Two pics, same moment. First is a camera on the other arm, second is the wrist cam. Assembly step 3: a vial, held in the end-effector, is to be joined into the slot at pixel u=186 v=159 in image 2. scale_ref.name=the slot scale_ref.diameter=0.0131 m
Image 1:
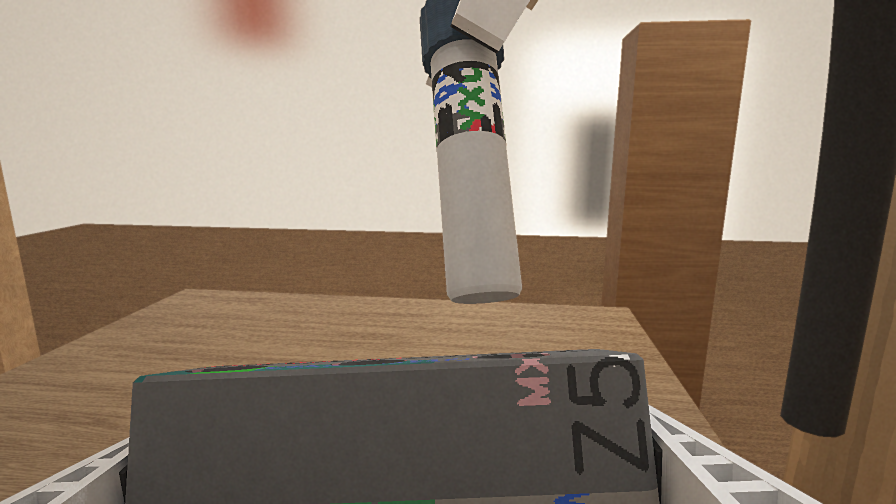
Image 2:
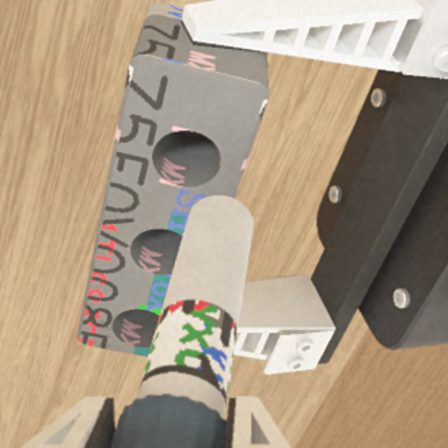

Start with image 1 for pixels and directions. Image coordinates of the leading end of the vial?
(485, 298)

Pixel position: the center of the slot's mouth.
(511, 356)

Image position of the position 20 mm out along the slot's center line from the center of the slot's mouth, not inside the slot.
(504, 241)

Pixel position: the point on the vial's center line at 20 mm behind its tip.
(474, 180)

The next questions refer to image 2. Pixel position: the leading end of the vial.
(221, 218)

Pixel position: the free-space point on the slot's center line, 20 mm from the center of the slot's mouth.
(176, 227)

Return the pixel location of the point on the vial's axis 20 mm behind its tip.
(204, 298)

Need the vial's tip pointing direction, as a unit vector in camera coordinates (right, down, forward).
[0.11, -0.57, 0.82]

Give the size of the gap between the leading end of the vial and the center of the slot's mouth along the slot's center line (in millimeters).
9.5

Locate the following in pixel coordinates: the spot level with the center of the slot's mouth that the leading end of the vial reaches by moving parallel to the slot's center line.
(223, 187)

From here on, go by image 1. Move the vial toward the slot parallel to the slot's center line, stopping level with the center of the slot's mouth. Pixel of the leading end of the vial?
(488, 359)

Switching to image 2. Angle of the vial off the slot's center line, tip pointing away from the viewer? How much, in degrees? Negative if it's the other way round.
-1

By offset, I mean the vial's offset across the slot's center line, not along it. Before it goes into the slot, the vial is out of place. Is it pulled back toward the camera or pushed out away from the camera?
Pushed out

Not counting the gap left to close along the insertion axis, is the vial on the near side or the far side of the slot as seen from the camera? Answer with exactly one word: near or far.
far

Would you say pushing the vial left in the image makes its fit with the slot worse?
No

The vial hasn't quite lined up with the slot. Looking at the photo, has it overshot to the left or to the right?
It has overshot to the right.

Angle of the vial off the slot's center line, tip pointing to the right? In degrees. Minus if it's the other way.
+6

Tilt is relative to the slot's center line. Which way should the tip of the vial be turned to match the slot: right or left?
Left
